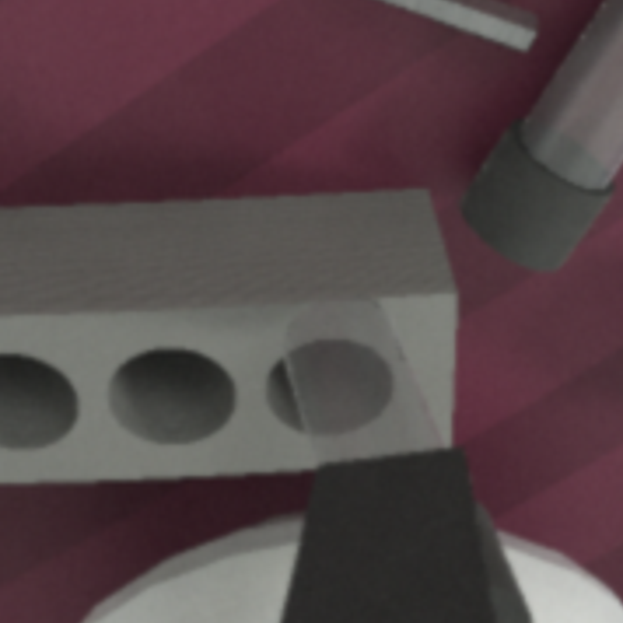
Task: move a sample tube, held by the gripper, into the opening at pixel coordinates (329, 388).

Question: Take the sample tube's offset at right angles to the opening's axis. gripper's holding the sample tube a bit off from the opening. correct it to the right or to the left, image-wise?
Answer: to the left
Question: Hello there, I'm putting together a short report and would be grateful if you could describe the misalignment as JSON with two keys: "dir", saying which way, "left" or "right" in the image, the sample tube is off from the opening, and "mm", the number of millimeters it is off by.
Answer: {"dir": "right", "mm": 2.2}
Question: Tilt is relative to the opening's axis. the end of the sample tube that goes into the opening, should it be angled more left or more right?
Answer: right
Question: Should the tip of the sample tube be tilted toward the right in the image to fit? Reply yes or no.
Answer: yes
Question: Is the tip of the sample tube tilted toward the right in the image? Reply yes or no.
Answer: no
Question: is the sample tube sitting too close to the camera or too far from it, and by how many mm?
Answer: too close to the camera, 15.5 mm
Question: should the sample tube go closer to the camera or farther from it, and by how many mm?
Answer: farther from the camera, 15.5 mm
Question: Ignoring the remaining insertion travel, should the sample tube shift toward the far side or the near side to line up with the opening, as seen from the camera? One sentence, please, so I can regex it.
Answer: It should shift toward the far side.
